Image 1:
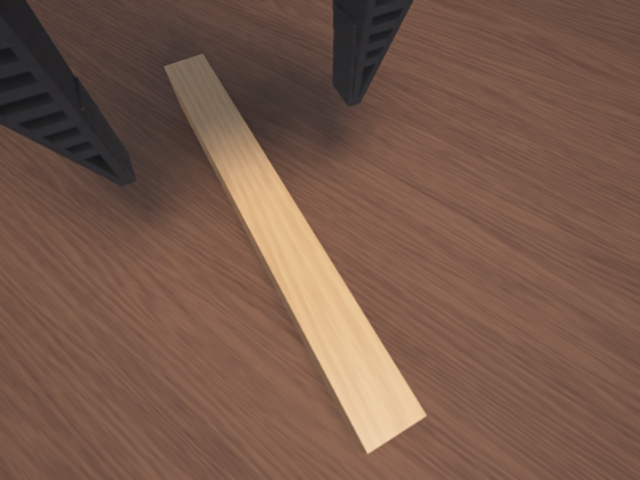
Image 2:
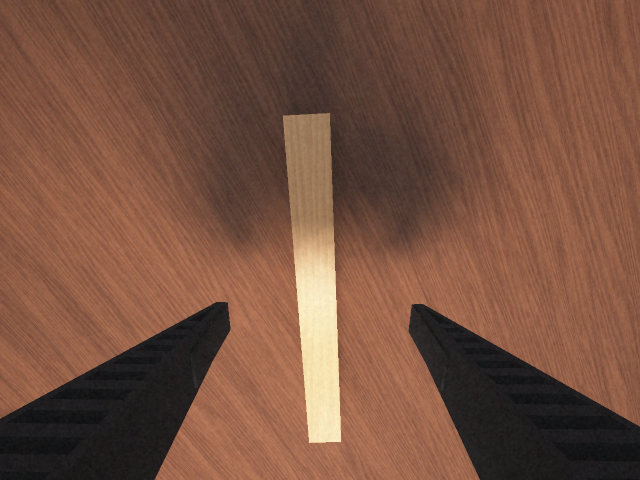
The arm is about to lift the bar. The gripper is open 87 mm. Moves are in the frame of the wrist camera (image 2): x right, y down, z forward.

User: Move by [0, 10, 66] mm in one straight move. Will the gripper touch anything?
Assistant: Yes
